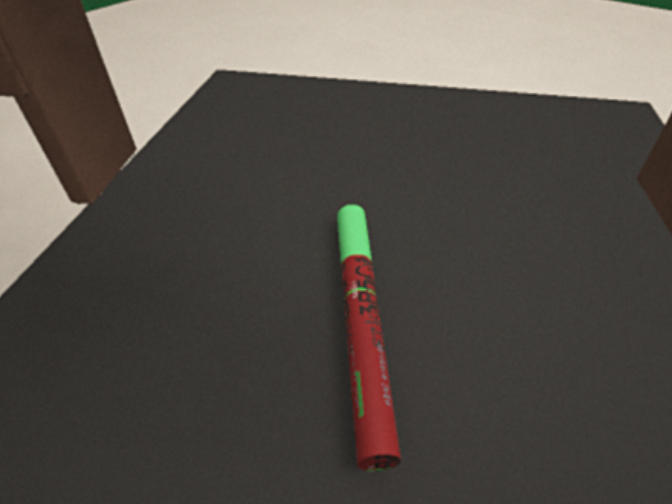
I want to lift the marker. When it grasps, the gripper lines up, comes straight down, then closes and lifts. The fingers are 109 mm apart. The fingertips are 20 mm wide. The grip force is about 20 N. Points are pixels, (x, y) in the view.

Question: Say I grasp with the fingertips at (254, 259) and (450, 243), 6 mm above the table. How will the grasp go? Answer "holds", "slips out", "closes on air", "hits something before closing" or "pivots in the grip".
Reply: holds
